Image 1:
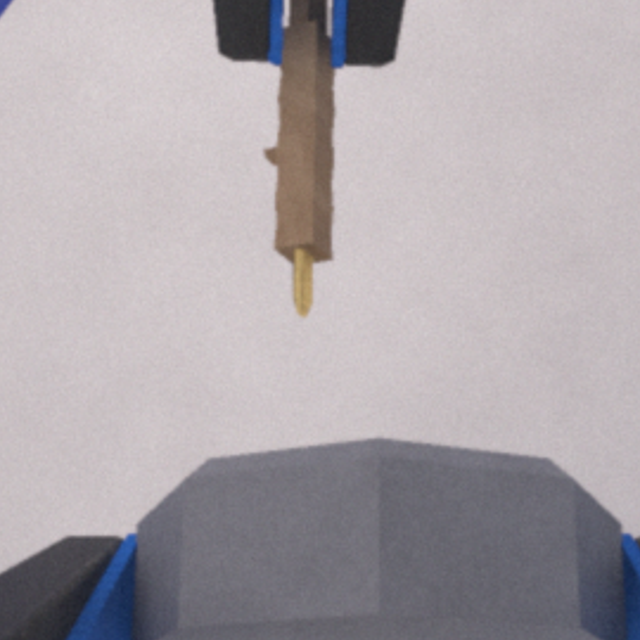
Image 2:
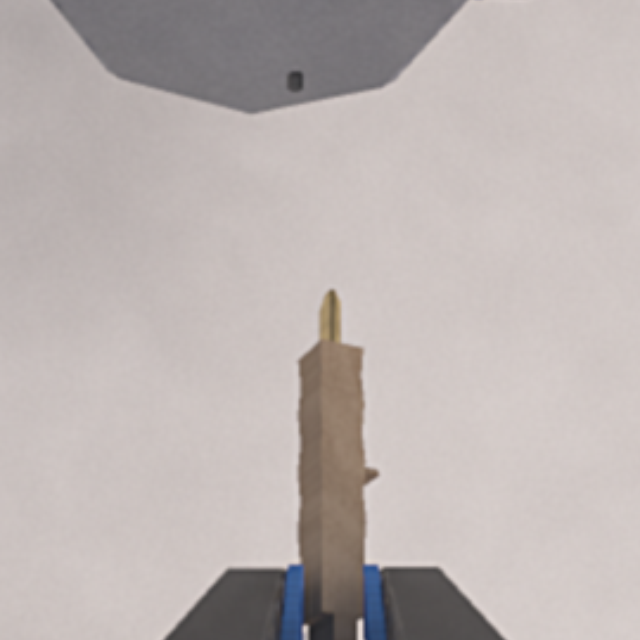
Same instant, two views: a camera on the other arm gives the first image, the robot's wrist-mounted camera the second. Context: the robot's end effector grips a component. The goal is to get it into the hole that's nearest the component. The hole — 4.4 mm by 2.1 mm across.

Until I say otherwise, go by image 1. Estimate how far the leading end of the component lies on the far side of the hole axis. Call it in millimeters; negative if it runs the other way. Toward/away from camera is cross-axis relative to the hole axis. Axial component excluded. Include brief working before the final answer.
Image 1: tip at (302, 314), hole at (333, 534)
Image 2: tip at (330, 292), hole at (295, 81)
Let g be the gap along the axis, d the offset away from image 1's camera, and s the offset to the right in image 1
s ≈ -4.1 mm
In image 1 it looks 26.4 mm out along the axis: 0.97 g - 0.23 d = 26.4
In image 2 it looks 23.5 mm out along the axis: 0.82 g + 0.57 d = 23.5
Solving: g = 27.6 mm, d = 1.5 mm
So: 1.5
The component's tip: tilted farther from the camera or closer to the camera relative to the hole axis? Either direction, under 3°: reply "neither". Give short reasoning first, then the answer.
Tip at (302, 314)
30 mm back along its center line: (307, 94)
If it were straight, that would be at (306, 99)
The difference has a component of 4.5 px closer to the camera
At about 4.04 px/mm, that's 4.5 / 4.04 = 1.1 mm
Its rear end leans asin(1.1 / 30) = 2° that way, so its tip points farther from the camera
So: neither
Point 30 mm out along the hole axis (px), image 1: (335, 291)
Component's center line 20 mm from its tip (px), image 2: (331, 453)
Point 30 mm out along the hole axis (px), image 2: (294, 305)
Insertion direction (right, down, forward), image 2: [0.00, -0.93, 0.36]
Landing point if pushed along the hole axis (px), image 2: (328, 90)
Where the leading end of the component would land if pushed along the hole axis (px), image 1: (297, 537)
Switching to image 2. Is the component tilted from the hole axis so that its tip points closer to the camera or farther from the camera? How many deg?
2° farther
